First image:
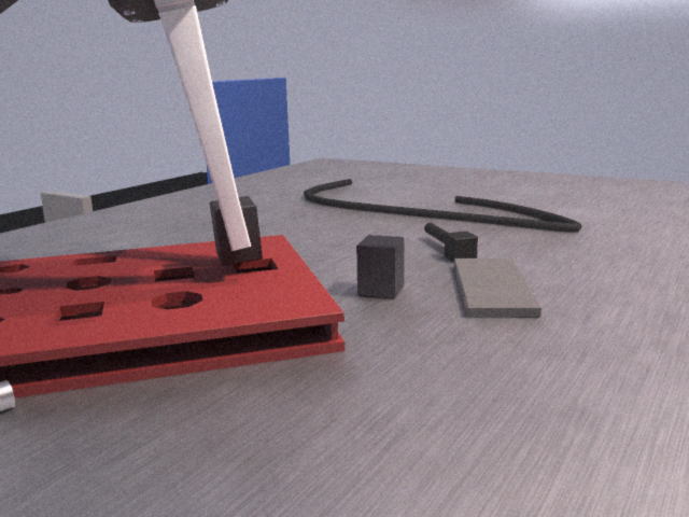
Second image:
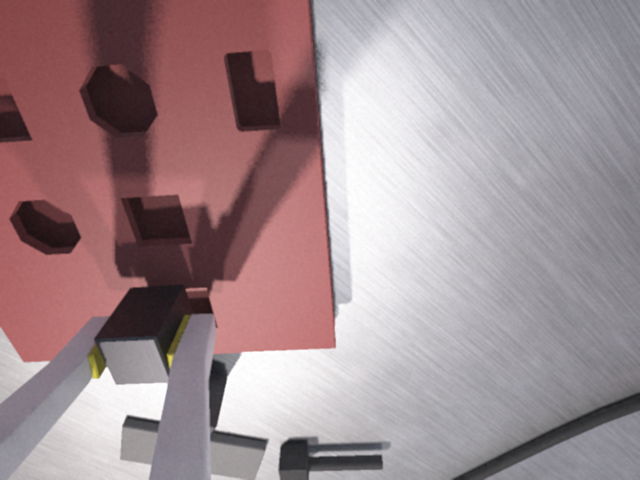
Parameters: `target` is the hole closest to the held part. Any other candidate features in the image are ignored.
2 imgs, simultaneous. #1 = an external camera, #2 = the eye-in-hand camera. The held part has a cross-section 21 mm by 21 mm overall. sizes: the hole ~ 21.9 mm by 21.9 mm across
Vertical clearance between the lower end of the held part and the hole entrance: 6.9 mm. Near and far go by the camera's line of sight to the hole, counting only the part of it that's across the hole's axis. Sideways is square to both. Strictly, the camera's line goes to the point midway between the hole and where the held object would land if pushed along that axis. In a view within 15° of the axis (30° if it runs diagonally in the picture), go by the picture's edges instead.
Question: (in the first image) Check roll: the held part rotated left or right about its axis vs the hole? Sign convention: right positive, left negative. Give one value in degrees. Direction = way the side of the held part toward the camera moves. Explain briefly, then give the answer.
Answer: Across its leading end, its midline runs from (220, 259) to (257, 253)
Matched to the hole, that would run from (220, 259) to (257, 254)
So it's rolled about 2° right
So: 2
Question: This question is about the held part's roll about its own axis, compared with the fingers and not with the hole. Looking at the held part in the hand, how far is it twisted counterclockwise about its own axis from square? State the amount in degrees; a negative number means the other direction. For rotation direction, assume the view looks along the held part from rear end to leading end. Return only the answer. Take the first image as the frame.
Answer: 6
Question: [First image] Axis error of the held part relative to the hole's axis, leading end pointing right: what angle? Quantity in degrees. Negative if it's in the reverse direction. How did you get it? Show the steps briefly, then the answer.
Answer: Leading end at (239, 256)
10 mm back along its center line: (237, 238)
If it were straight, that would be at (238, 238)
The difference has a component of 1.0 px left
At about 1.95 px/mm, that's 1.0 / 1.95 = 0.5 mm
Its rear end leans asin(0.5 / 10) = 3° that way, so its leading end points right
So: 3
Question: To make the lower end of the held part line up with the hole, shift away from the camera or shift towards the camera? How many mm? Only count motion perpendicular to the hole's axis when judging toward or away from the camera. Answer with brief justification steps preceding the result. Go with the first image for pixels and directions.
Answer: The first image: leading end at (239, 256), hole at (254, 265)
The second image: leading end at (165, 306), hole at (186, 309)
Let g be the gap along the axis, d the offset away from the first image's camera, and s the offset to the right in the first image
s ≈ -7.8 mm
In the first image it looks 5.1 mm out along the axis: 0.96 g + 0.29 d = 5.1
In the second image it looks -7.6 mm across the axis (right is positive): 0.93 d + 0.38 s = -7.6
Solving: g = 6.8 mm, d = -5.0 mm
So: away, 5.0 mm
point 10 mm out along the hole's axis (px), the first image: (253, 247)
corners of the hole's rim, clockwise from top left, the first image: (232, 262), (271, 258), (278, 269), (236, 273)
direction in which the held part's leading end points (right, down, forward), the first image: [0.07, 0.94, 0.34]
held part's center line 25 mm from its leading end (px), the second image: (139, 353)
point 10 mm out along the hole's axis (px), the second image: (179, 327)
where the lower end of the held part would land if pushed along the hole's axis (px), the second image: (171, 294)
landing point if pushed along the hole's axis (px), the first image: (240, 269)
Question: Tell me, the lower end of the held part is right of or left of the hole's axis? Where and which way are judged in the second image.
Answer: left
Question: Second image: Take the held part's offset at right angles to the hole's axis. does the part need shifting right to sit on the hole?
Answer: yes
